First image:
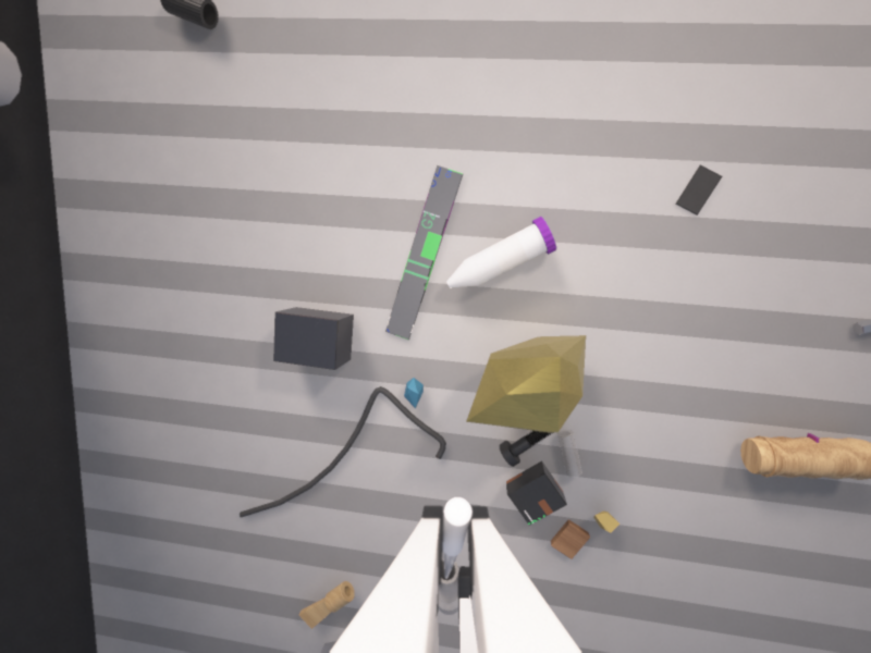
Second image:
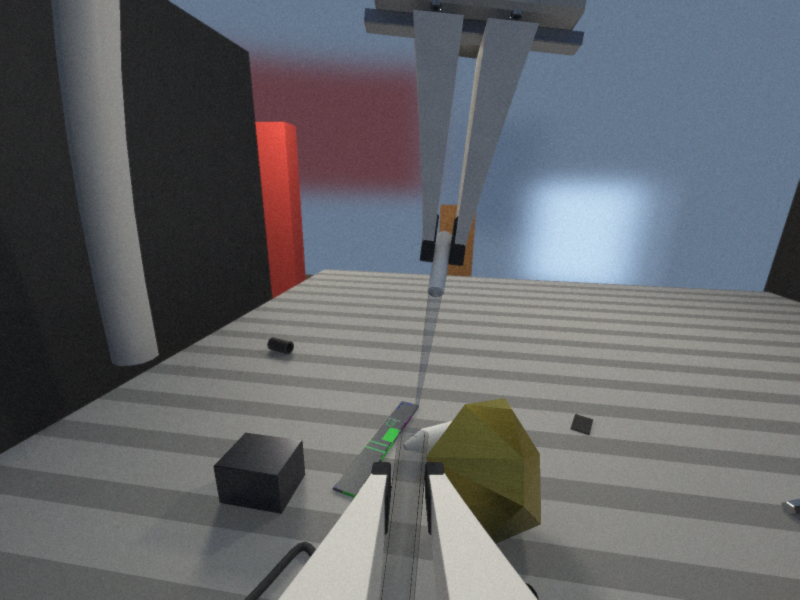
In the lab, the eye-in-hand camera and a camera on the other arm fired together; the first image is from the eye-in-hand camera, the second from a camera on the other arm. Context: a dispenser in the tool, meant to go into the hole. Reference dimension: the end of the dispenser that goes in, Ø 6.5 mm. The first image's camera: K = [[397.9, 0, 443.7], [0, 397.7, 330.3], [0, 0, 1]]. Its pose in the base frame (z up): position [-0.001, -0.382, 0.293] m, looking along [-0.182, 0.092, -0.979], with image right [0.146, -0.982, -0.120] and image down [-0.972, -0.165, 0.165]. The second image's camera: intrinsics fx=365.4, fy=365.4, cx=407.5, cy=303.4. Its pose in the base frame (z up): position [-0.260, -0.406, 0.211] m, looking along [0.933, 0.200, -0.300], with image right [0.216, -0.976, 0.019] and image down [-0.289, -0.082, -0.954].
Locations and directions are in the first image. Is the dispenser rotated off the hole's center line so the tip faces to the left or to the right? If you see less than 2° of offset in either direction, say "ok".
left
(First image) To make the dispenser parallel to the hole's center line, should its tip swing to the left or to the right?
right
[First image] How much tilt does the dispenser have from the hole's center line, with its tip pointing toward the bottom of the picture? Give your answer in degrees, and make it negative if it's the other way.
0
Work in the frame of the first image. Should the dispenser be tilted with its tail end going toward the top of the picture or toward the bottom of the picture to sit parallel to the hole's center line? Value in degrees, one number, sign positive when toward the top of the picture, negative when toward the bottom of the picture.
0
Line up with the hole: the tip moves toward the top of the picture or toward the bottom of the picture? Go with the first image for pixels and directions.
up
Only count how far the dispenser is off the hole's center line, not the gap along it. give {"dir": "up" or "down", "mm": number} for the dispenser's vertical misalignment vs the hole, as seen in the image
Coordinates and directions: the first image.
{"dir": "down", "mm": 4}
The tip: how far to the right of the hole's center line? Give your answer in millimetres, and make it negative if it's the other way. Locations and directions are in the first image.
0
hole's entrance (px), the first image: (446, 570)
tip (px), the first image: (446, 576)
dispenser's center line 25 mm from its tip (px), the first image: (448, 564)
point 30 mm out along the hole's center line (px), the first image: (445, 554)
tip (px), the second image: (416, 409)
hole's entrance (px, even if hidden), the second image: (413, 432)
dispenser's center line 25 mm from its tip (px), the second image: (426, 350)
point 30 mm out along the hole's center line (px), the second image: (421, 359)
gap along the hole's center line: 7 mm
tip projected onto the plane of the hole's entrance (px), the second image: (414, 429)
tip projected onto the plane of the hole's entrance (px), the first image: (446, 580)
